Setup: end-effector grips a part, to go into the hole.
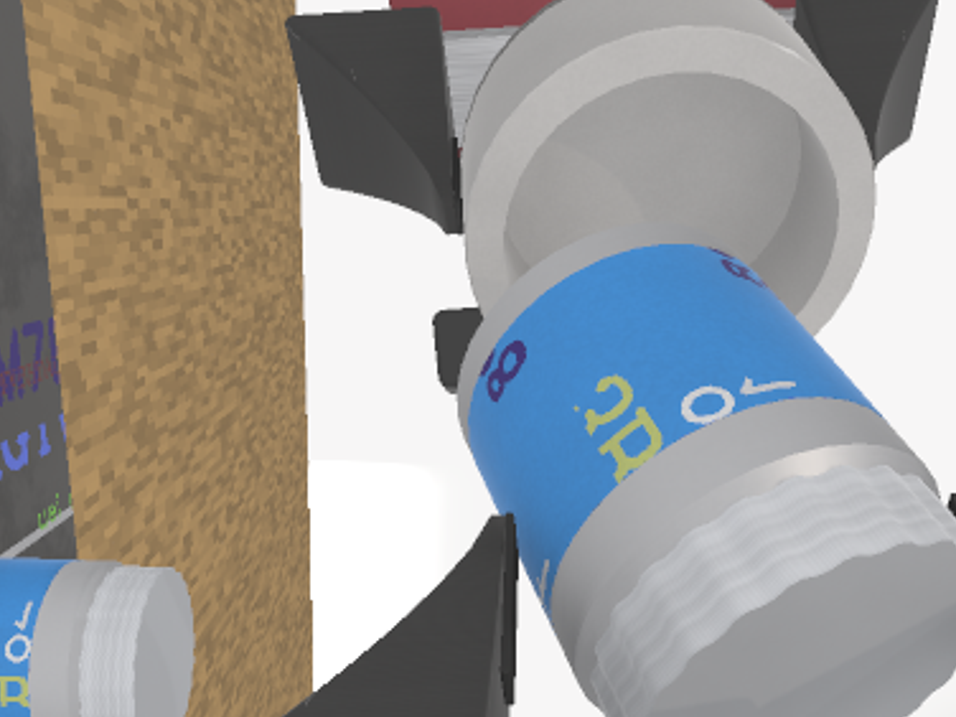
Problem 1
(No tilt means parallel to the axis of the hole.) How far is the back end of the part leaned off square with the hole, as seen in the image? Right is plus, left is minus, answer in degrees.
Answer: 14°
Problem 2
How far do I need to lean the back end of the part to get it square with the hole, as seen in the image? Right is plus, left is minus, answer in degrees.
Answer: -14°
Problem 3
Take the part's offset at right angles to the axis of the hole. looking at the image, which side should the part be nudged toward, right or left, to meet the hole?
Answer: right
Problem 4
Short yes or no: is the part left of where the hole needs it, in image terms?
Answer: Yes
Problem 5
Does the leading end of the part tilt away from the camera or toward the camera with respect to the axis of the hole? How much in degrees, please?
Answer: Toward, 8°
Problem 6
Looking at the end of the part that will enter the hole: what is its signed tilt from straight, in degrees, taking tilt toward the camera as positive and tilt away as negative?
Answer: 8°
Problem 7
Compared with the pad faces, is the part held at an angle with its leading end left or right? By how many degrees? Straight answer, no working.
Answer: Left, 20°
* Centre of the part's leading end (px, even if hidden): [610, 364]
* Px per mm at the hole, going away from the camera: 5.1
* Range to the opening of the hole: 18.3 cm
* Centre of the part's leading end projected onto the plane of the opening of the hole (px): [590, 274]
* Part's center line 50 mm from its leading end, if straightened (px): [662, 603]
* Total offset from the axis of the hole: 15.2 mm
